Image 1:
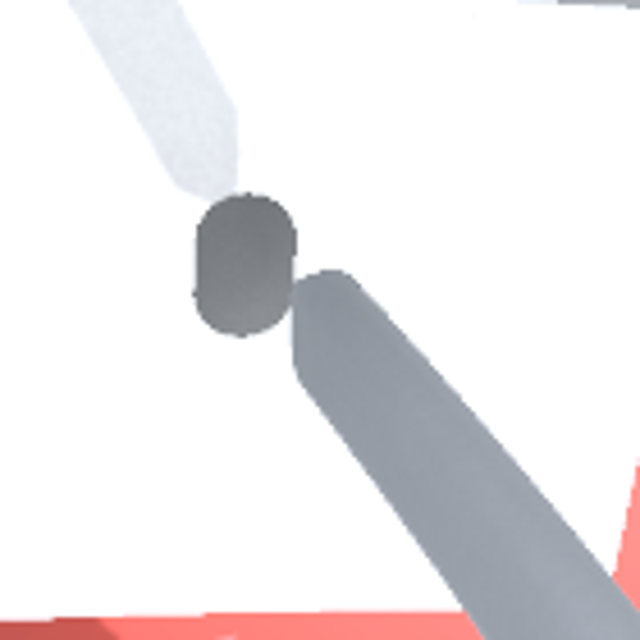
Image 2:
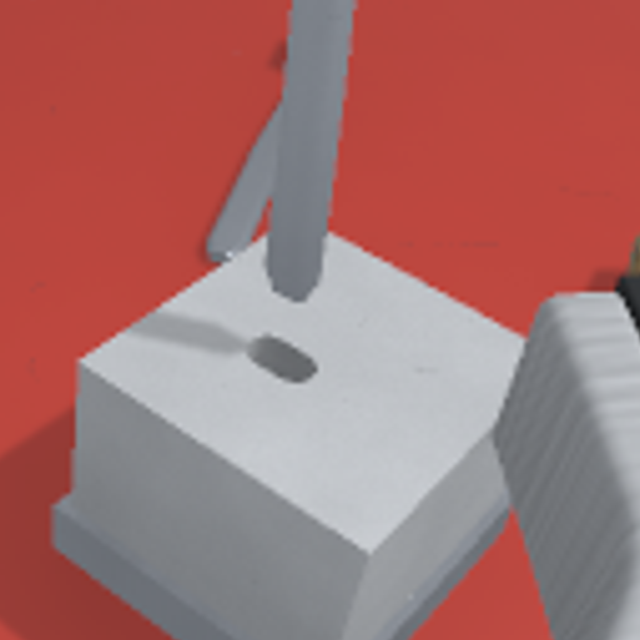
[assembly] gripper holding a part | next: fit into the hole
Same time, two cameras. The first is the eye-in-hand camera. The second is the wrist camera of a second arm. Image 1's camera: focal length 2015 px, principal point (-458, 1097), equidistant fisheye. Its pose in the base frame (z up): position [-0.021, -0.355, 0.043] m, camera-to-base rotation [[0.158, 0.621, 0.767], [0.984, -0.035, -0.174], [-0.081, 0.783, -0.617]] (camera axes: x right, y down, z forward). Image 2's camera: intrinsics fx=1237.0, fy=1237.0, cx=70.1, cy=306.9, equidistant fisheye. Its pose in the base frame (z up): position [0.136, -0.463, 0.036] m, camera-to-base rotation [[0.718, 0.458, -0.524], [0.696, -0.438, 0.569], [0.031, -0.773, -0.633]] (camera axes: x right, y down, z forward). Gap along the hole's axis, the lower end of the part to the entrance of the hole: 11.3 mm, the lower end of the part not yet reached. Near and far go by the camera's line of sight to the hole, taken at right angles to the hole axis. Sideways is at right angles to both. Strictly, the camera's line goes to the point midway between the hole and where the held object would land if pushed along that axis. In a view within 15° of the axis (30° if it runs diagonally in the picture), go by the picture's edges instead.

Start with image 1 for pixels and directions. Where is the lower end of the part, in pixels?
(310, 311)

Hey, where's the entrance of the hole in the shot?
(244, 266)

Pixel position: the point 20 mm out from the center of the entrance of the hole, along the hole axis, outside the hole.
(297, 397)

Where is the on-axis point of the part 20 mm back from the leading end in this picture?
(405, 427)

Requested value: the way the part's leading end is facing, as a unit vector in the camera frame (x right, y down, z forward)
[-0.01, -0.70, 0.72]

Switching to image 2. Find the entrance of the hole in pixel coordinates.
(281, 358)

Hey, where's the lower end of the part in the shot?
(289, 294)

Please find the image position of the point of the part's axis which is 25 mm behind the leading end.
(306, 156)

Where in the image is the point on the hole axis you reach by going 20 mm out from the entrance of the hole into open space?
(298, 265)

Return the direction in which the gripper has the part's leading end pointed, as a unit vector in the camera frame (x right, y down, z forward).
[-0.03, 0.86, 0.50]

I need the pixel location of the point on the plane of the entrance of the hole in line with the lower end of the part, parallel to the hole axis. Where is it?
(280, 345)

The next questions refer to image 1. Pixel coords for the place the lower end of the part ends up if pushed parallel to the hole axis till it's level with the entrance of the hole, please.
(279, 242)

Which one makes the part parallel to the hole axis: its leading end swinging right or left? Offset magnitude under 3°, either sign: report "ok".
right

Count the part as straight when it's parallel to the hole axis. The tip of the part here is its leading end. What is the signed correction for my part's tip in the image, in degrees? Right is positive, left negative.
8°

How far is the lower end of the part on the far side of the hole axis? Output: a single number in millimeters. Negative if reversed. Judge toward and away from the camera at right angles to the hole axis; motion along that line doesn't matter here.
-1

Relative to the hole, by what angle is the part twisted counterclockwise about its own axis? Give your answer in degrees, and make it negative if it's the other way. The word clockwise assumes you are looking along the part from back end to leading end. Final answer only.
0

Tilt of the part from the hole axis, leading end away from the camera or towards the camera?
away

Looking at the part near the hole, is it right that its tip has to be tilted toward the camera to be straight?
Yes
